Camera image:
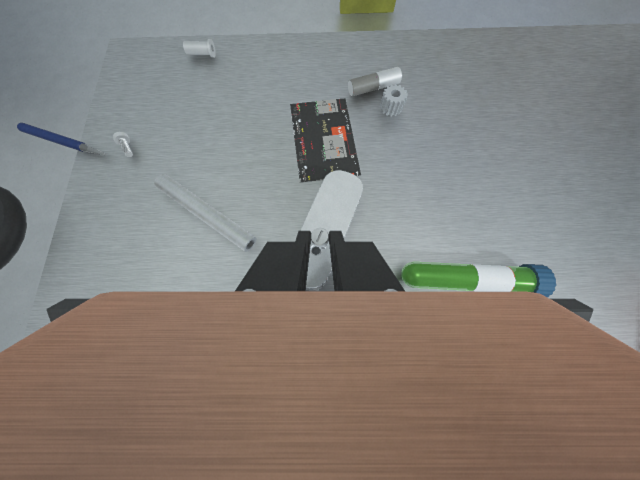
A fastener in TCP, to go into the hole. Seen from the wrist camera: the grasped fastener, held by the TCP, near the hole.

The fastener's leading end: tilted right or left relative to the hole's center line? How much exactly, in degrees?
Right, 5.2°

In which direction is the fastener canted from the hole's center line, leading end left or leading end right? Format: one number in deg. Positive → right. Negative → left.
+5.2

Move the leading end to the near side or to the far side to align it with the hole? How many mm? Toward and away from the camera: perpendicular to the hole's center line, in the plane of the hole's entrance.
0 mm

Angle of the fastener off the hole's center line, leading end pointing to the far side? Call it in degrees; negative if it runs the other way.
+1.9
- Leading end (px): (322, 245)
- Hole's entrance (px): (316, 249)
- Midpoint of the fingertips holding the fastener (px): (319, 237)
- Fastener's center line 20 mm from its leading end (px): (319, 237)
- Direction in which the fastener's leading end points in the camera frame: [0.09, 0.26, 0.96]

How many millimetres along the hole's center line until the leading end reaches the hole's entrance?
Hard to tell at this size: roughly 0 to 18 mm. A closer look would settle it.
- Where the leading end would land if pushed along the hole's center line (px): (322, 249)
